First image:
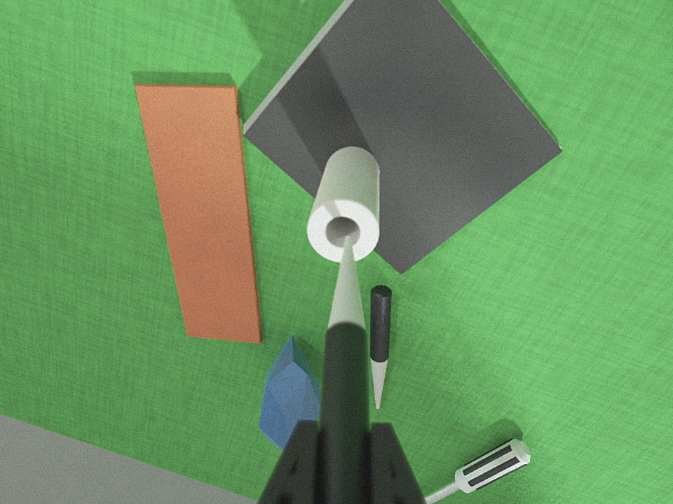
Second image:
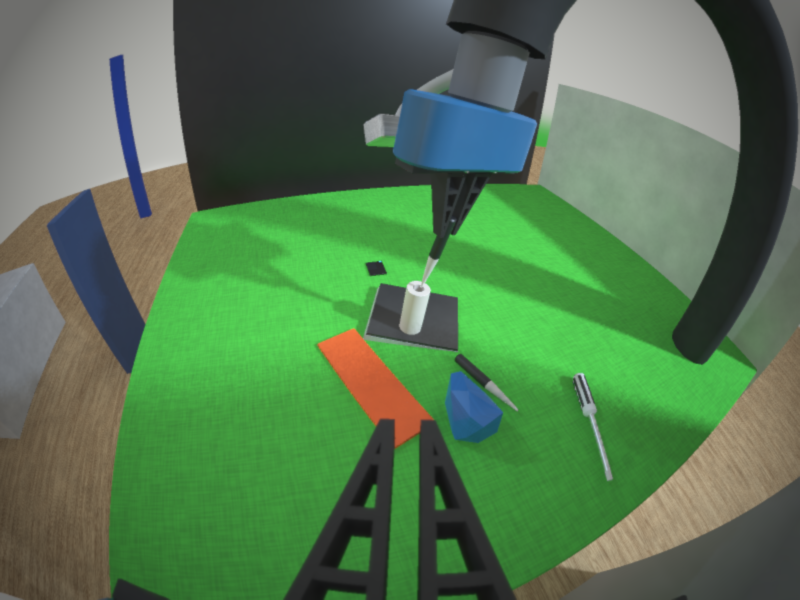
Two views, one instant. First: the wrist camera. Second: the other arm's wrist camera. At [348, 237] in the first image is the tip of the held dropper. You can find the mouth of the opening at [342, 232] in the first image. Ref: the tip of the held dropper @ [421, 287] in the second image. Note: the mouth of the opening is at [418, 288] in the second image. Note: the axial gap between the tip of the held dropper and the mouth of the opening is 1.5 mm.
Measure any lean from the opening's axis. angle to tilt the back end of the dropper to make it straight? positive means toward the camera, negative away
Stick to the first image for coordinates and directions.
+8°

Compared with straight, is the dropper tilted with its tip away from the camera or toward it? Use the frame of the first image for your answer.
It's tilted with its tip toward the camera.

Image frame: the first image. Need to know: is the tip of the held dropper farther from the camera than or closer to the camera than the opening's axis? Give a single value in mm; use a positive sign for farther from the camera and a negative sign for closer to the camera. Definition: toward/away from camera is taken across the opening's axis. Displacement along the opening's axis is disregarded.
0.8

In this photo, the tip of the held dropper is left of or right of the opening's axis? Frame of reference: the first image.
Right

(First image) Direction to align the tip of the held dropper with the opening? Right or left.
Left

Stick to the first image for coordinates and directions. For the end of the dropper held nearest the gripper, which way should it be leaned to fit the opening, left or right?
left

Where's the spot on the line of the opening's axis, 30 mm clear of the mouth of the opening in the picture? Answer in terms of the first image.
[334, 285]

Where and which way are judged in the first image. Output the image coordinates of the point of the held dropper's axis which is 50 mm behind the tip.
[345, 365]

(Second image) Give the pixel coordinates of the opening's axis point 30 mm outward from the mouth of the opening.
[423, 263]

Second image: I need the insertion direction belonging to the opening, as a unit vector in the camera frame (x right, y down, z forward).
[-0.14, 0.77, 0.63]

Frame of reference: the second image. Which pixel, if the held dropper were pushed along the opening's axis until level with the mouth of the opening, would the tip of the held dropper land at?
[420, 288]

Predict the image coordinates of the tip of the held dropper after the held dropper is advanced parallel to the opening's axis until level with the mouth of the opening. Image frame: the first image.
[348, 235]
